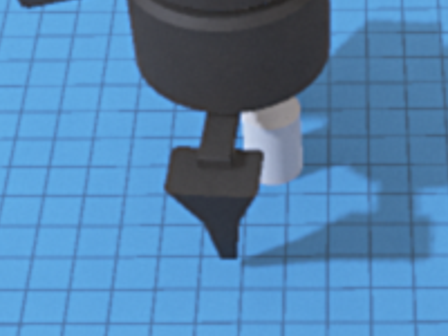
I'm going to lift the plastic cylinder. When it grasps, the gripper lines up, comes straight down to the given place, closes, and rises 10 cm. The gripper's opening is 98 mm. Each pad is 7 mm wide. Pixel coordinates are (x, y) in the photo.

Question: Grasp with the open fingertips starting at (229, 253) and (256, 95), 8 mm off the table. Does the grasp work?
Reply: No.
